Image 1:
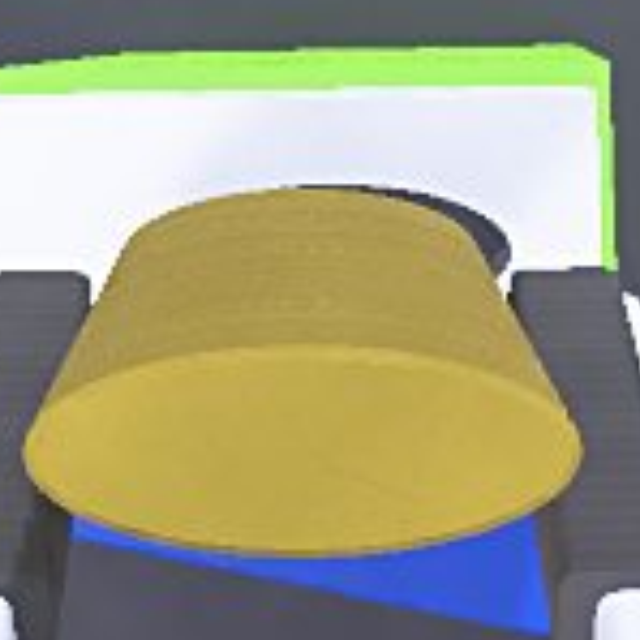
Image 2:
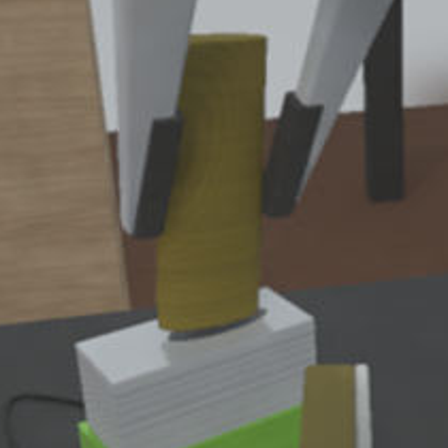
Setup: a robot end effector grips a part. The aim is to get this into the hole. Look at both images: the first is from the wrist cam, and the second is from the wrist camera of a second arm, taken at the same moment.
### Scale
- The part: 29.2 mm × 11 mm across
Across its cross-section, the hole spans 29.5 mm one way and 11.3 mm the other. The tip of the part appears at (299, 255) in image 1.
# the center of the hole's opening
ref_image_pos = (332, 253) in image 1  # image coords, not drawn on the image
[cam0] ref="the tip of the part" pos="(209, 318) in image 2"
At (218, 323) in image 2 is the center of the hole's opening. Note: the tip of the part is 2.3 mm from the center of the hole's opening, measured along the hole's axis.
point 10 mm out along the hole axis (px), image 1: (323, 265)
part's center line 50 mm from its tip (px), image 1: (300, 368)
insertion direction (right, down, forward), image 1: [0.11, 0.09, 0.99]
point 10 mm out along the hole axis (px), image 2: (215, 290)
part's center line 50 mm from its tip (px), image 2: (211, 136)
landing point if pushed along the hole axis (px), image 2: (210, 326)
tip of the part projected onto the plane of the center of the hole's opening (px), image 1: (301, 252)
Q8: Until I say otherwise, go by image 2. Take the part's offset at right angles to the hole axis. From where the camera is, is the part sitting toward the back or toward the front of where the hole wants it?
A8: front
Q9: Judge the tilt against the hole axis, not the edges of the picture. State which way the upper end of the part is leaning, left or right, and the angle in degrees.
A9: Right, 5.4 degrees
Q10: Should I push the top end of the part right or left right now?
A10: Left
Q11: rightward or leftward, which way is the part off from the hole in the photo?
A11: leftward
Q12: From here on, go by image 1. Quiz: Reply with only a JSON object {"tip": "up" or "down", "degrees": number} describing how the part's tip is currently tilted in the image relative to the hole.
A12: {"tip": "up", "degrees": 2.4}
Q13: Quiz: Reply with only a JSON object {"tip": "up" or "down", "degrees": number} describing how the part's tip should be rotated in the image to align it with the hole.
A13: {"tip": "down", "degrees": 2.4}
